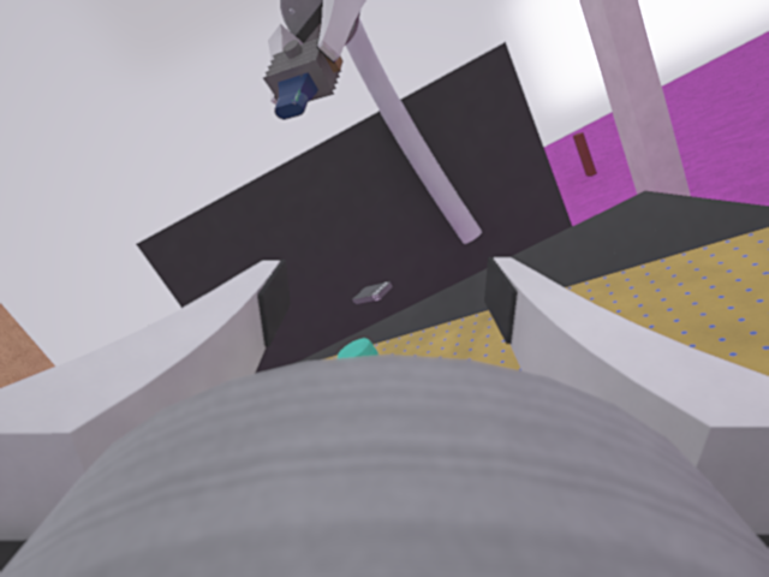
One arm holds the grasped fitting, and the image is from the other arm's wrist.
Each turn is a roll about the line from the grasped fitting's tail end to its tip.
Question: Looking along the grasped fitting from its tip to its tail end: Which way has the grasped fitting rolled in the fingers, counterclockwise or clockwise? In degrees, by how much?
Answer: Clockwise, 23.0°
